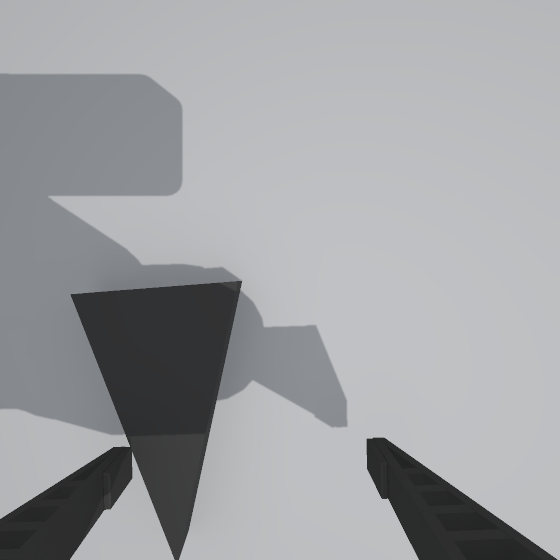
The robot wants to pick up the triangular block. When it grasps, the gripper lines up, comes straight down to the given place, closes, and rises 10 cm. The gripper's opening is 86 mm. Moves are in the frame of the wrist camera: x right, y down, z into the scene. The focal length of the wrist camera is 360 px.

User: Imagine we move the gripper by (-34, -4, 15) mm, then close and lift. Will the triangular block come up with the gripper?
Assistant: Yes

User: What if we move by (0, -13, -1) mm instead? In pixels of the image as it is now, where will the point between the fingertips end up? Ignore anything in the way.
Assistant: (250, 423)

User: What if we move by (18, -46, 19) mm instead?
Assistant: (295, 325)

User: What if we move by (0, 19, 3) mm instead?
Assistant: (250, 505)

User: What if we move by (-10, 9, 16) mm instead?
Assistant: (228, 461)

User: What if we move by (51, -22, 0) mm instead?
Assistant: (388, 397)
